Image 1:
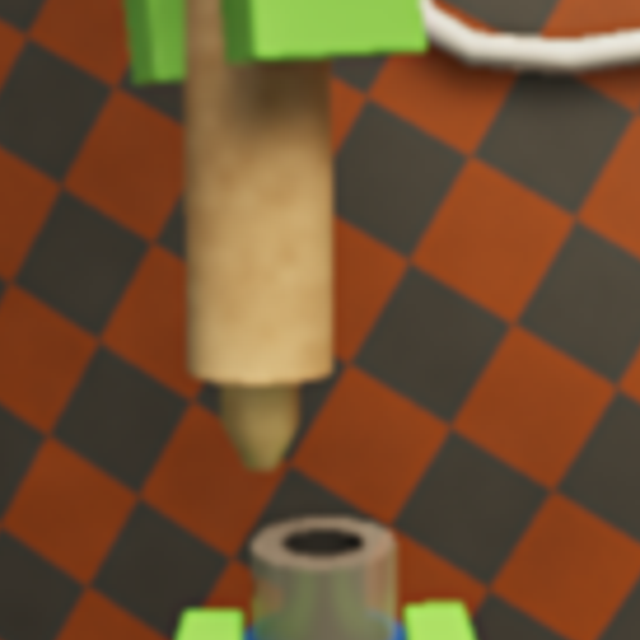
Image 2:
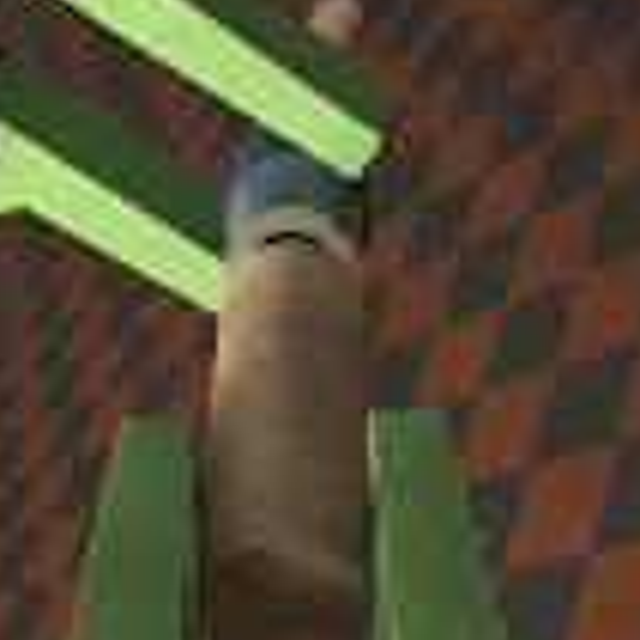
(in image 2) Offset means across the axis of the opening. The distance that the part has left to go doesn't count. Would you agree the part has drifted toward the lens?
Yes

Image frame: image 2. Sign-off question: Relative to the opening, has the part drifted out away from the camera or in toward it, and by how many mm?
In toward the camera, 6.9 mm

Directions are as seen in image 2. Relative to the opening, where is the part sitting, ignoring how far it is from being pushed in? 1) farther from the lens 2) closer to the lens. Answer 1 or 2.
2

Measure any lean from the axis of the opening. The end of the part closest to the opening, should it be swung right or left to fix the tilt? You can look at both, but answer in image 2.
It should be swung right.

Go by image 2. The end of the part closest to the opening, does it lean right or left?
It leans left.

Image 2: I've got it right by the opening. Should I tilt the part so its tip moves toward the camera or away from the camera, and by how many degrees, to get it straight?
Tip away from the camera, 2.5°
